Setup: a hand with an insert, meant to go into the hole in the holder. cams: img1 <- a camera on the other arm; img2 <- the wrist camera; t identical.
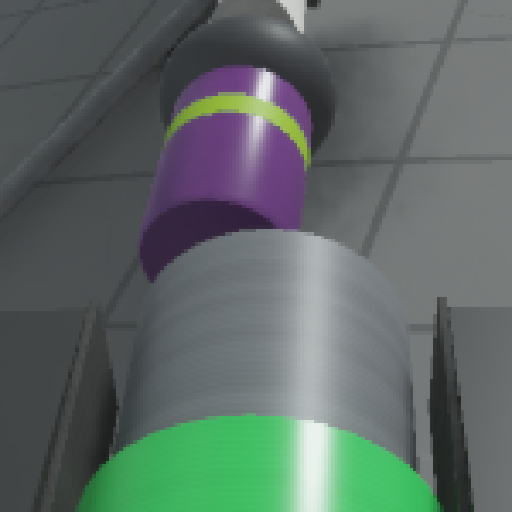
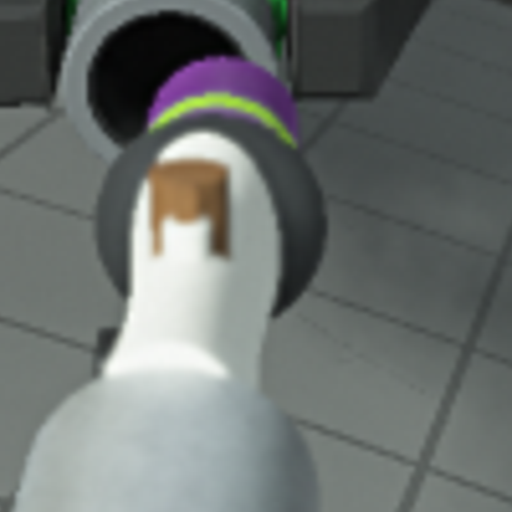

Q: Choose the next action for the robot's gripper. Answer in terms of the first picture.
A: Tilt the insert's rear end 2° left and 4° away from the camera, pivoting on its leading end. Shift the insert 5 mm right and 1 mm towards the camera. Then slide it straight in.
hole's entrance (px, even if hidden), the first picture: (273, 335)
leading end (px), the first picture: (215, 260)
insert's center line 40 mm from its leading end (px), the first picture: (263, 18)
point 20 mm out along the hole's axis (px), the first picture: (282, 185)
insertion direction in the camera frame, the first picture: [0.00, 0.72, -0.69]
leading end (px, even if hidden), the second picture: (225, 126)
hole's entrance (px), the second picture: (169, 87)
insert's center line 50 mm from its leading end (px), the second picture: (187, 386)
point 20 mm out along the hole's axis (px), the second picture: (163, 174)
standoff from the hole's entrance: 9 mm
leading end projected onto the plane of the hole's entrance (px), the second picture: (224, 88)
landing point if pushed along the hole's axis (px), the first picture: (205, 337)
